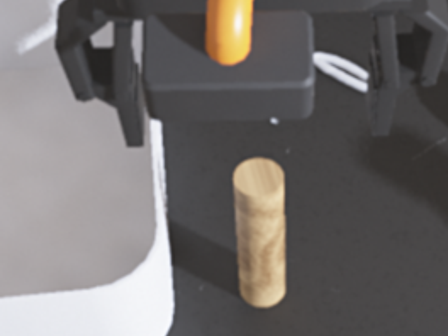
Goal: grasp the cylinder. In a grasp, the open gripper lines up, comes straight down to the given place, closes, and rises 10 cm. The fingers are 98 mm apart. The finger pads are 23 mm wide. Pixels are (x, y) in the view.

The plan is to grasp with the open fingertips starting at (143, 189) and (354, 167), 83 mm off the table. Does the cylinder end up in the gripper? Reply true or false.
true
